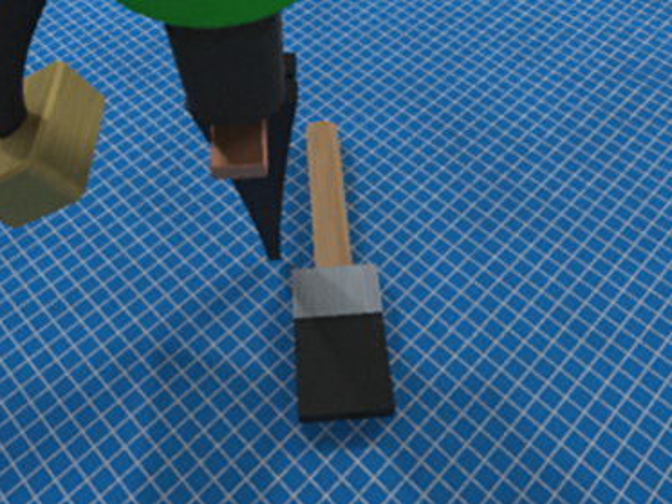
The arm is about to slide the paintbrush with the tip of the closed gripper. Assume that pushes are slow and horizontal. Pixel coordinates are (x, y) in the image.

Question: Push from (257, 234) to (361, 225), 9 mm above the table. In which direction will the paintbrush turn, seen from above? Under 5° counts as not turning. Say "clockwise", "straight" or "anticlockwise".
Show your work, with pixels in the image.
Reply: In the image, it goes mostly right.
The center of mass is at (334, 274).
The push's line passes above the center of mass.
Pushing right, above the center of mass, turns it clockwise.
Answer: clockwise
